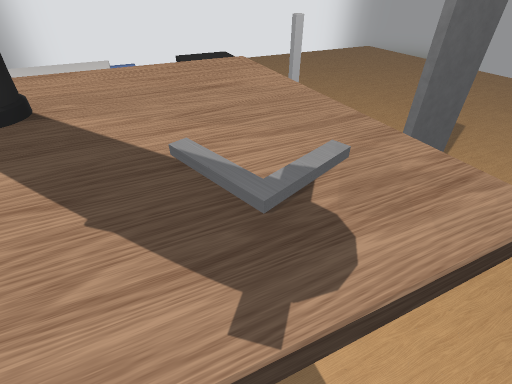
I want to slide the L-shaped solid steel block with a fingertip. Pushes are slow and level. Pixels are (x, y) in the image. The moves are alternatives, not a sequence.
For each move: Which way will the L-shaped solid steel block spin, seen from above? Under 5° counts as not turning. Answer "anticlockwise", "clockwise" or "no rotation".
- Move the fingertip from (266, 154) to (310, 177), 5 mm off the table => clockwise
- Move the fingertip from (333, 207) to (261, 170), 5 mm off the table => no rotation
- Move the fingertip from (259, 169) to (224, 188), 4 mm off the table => no rotation
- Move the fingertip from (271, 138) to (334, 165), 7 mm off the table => clockwise
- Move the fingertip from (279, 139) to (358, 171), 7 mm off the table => clockwise
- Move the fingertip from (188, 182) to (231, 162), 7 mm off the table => clockwise
